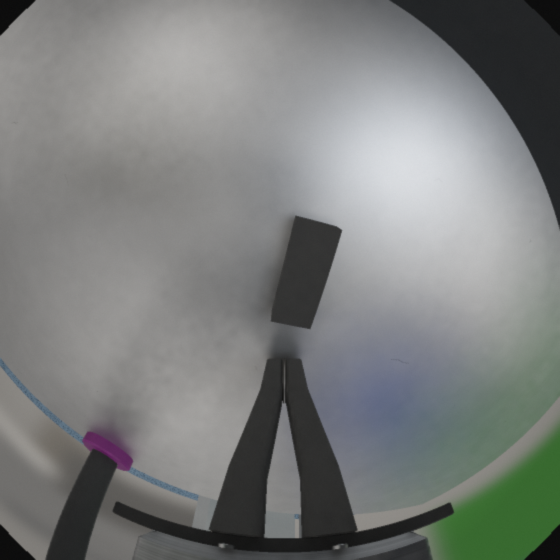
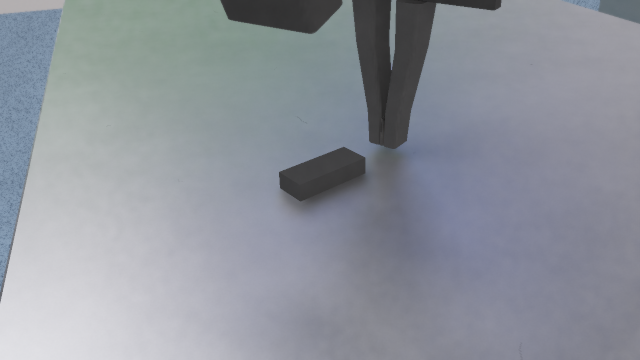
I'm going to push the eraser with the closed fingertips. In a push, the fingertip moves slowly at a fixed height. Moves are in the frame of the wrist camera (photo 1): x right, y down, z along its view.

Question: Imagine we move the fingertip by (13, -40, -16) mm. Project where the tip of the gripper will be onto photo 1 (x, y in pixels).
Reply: (311, 305)

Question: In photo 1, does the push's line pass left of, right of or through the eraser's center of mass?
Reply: Right of it

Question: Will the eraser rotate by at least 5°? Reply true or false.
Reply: true

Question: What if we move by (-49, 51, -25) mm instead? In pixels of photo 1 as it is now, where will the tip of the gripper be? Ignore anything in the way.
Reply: (203, 453)
